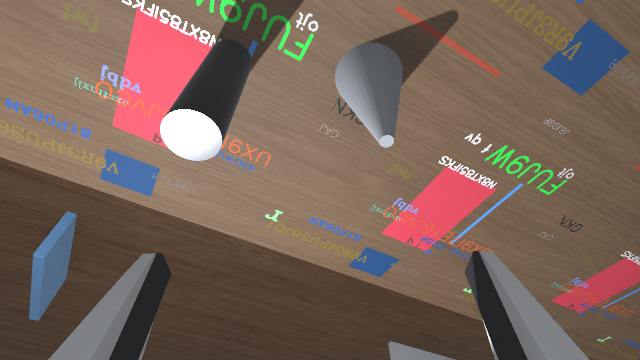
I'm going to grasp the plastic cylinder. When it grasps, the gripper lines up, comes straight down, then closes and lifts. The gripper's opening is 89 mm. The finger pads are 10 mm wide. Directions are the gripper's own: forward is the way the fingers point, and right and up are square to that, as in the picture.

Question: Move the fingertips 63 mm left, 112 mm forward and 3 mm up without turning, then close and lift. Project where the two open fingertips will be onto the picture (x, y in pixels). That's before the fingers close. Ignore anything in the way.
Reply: [118, 89] and [284, 88]

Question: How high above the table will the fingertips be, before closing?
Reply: 75 mm

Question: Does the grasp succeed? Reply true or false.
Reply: true

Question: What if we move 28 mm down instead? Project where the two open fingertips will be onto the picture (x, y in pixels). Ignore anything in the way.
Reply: [190, 313] and [446, 312]

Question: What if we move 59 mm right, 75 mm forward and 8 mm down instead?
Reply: [348, 143] and [534, 142]
